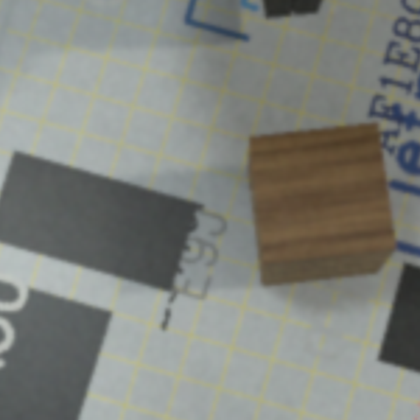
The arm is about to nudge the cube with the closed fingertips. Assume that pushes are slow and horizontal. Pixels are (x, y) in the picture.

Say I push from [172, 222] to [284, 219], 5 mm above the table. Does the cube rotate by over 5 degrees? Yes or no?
No

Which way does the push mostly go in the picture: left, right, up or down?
right
